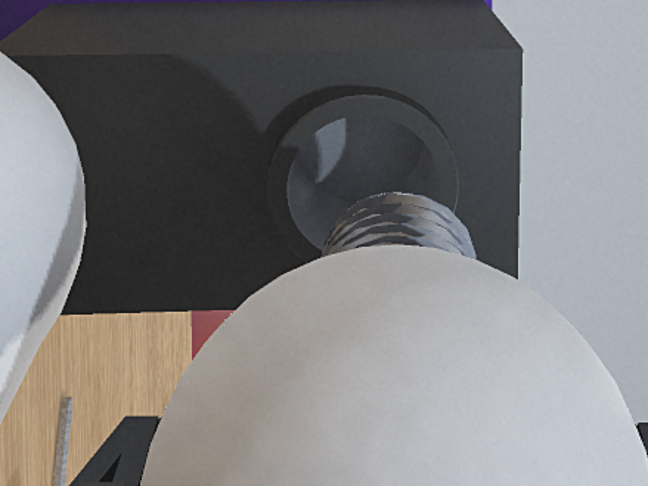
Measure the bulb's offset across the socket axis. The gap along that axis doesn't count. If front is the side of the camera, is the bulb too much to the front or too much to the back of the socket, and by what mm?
Too much to the back, 8.0 mm.
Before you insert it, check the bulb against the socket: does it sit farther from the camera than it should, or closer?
Farther
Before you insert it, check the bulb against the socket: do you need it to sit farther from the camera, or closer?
Closer
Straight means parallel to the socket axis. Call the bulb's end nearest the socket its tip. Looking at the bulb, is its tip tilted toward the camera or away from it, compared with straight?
away
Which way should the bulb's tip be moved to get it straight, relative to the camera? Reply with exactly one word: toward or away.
toward
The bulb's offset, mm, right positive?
4.1 mm
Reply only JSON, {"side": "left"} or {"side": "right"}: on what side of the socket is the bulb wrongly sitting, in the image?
{"side": "right"}
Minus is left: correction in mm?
-4.1 mm
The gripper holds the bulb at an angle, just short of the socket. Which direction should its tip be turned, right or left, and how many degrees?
Left, 4.3 degrees
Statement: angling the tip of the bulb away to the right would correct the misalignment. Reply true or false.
false
